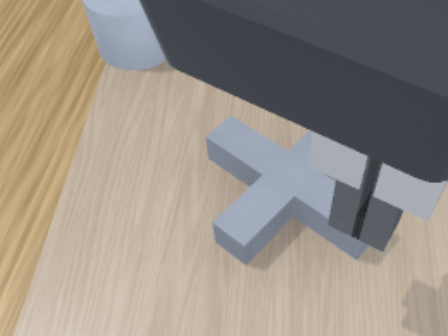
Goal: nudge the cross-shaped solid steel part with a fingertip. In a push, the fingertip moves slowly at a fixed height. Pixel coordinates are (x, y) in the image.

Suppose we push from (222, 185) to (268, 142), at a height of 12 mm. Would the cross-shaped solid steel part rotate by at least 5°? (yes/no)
yes
